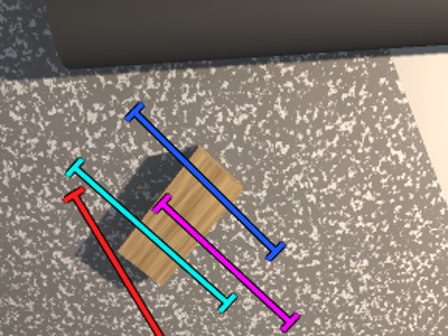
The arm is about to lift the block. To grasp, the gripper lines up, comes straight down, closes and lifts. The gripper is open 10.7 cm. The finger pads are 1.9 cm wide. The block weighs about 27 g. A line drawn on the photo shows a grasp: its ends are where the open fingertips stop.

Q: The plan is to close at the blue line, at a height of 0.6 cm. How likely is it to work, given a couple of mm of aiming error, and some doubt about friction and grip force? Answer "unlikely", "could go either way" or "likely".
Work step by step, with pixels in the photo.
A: Open fingertips: (134, 111) and (275, 251)
Way in: clear.
The fingers overlap it by 1.4 cm from their tips.
Width at the pads: 3.1 cm
Once gripped, the pads press on it head-on.
Weight: about 27 g
Center of mass: (179, 217), 2.4 cm horizontally from the middle of where it's gripped
The pads can hold that.
Answer: likely
